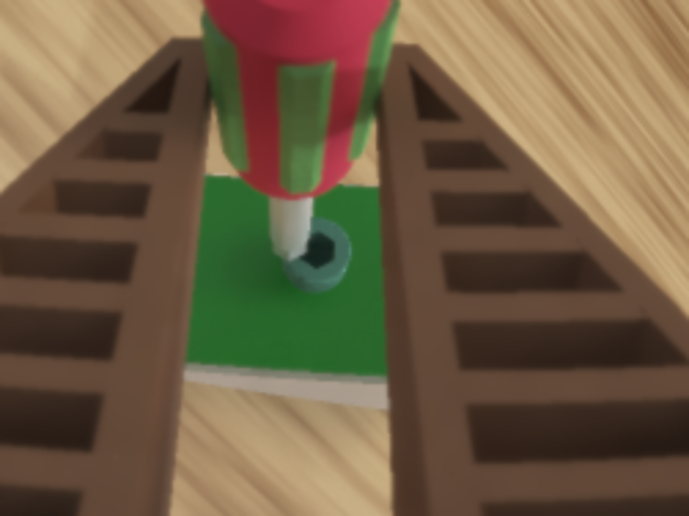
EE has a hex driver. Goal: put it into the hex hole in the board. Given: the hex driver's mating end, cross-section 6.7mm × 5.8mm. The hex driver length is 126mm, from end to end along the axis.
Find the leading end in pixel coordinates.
(289, 243)
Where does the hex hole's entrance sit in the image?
(317, 250)
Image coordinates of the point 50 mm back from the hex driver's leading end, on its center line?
(291, 176)
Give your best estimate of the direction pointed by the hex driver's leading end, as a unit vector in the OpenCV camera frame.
[0.01, 0.40, 0.92]
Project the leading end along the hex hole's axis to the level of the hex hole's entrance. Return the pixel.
(288, 249)
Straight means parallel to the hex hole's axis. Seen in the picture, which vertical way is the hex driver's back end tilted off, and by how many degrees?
Down, 3°
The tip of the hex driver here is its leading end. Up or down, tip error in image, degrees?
Up 3°
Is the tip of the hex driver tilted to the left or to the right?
The tip is tilted to the right.
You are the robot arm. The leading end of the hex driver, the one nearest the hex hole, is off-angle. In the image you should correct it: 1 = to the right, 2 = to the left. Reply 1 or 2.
2
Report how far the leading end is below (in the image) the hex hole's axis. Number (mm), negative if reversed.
-0.1
